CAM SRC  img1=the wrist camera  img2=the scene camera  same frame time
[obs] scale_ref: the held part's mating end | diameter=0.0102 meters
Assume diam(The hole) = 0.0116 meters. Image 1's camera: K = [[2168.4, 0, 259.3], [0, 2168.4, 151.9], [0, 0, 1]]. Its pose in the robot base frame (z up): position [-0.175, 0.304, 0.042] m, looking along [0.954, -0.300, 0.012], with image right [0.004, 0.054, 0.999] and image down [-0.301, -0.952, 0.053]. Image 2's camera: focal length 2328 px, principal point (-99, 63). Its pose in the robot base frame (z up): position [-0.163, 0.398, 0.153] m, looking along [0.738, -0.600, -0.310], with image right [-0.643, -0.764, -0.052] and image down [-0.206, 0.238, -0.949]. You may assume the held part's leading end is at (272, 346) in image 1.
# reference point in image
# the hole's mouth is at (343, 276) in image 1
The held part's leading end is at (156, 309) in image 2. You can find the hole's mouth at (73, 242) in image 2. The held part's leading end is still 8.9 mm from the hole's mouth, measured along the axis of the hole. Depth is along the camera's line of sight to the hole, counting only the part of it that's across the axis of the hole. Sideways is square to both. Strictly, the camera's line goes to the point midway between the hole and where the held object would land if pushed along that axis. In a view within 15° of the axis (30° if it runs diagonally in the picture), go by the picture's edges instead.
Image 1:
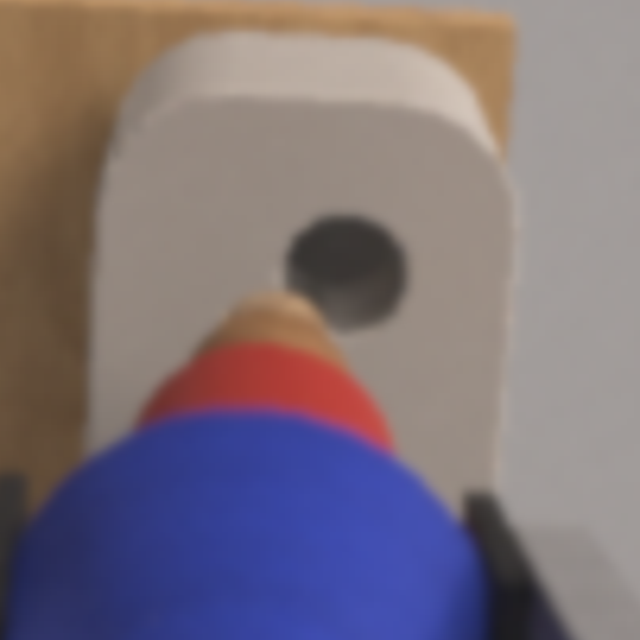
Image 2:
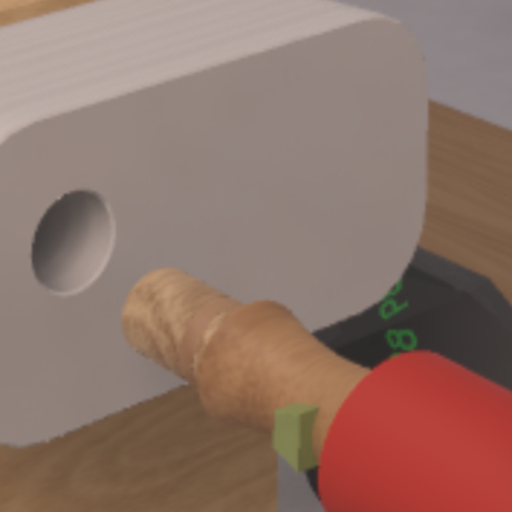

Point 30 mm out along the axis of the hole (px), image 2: (267, 325)
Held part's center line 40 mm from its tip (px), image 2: (413, 456)
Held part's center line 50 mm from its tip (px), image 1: (255, 534)
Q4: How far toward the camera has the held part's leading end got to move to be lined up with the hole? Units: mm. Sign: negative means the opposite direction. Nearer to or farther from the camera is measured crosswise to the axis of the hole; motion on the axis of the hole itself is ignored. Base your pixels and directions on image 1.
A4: 3.2
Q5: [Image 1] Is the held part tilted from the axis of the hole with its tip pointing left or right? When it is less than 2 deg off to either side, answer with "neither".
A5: neither
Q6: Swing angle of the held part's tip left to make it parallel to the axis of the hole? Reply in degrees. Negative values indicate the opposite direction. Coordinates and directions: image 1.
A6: 1
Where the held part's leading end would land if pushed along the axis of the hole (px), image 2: (102, 285)
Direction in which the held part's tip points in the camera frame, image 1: [0.03, -0.16, 0.99]
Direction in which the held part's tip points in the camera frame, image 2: [-0.53, -0.27, 0.81]
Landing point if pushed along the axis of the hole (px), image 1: (271, 314)
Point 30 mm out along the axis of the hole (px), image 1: (357, 389)
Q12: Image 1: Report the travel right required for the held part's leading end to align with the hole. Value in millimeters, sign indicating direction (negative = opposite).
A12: 6.8
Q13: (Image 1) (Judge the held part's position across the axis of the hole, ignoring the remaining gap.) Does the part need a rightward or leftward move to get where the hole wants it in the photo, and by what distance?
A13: Rightward, 6.8 mm
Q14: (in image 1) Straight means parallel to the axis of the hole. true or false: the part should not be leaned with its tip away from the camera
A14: true
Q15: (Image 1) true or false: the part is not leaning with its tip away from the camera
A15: false
